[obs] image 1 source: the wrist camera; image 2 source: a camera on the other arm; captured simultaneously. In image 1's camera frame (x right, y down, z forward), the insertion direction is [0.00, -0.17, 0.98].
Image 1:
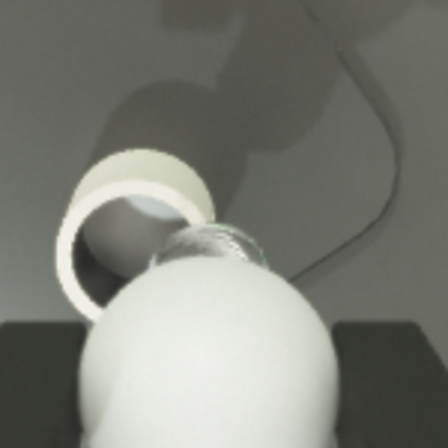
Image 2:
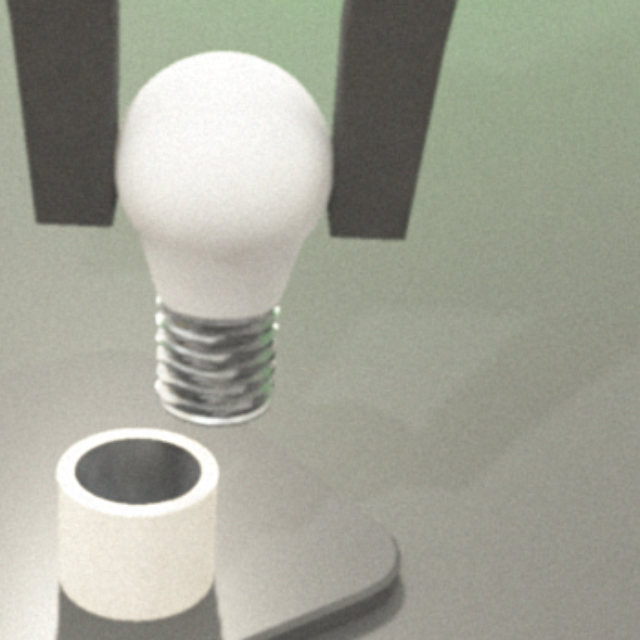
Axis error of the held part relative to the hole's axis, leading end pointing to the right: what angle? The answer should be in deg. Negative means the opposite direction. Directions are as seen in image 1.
0
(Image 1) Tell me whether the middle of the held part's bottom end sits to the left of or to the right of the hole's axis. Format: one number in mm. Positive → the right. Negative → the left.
+9
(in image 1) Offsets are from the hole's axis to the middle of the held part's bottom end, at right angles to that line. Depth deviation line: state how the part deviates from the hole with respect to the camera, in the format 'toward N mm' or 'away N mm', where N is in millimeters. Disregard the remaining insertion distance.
toward 1 mm
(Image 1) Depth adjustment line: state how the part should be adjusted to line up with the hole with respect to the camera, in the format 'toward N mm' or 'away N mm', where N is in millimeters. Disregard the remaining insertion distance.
away 1 mm
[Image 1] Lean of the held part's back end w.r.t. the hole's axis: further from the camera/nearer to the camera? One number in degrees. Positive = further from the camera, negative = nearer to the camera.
0
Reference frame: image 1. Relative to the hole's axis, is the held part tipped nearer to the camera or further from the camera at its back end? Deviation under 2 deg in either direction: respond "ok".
ok
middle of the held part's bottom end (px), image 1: (209,279)
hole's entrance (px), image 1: (135,257)
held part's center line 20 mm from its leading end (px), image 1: (209,349)
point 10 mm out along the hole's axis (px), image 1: (130,285)
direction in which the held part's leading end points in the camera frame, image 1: [0.00, -0.17, 0.98]
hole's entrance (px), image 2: (138,470)
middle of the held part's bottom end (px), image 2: (214,399)
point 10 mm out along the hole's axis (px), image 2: (139,397)
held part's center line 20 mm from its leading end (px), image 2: (221,242)
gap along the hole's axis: 10 mm
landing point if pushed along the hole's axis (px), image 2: (211,470)
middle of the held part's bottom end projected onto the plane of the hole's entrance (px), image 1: (209,252)
